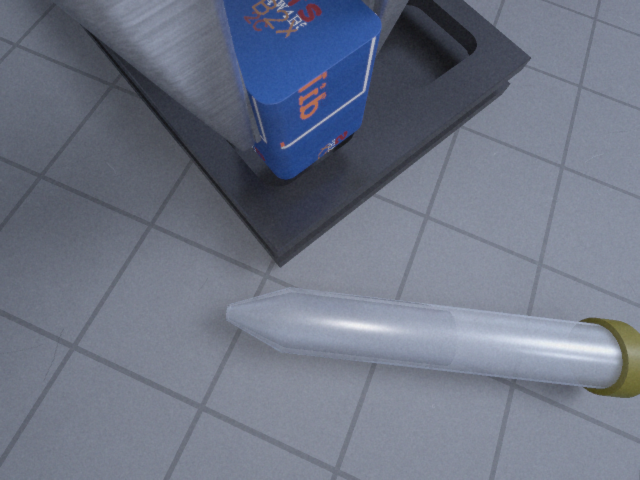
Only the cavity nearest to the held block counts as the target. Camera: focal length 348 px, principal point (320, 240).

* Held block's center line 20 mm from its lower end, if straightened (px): (292, 59)
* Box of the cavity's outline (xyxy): [202, 58, 363, 195]
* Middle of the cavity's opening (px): (283, 122)
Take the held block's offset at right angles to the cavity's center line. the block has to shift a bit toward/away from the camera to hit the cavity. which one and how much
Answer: away, 5.5 mm
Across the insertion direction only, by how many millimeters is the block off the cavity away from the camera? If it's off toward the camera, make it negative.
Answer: -5.5 mm
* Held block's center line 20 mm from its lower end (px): (286, 63)
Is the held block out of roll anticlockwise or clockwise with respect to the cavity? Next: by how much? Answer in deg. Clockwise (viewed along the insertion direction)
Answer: 1° clockwise
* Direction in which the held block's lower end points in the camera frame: [0.00, 0.25, 0.97]
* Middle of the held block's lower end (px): (292, 116)
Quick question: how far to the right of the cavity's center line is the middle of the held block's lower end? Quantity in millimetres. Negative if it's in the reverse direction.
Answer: 2.8
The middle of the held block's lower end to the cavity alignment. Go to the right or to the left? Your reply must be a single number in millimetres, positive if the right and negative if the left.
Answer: -2.8
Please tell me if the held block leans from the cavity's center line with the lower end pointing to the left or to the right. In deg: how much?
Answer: 4° right
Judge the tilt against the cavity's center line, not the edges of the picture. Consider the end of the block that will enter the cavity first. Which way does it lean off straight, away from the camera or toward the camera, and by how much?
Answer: Away from the camera, 3°
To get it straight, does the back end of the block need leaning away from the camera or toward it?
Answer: Away from the camera
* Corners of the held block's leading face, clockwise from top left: (219, 109), (301, 54), (367, 122), (283, 184)
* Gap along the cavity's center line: 10.1 mm
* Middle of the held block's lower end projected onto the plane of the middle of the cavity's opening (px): (293, 137)
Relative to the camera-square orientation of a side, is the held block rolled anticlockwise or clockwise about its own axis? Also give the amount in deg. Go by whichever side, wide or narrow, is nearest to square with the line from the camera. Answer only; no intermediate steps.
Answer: 32° anticlockwise
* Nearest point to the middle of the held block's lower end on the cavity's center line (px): (282, 99)
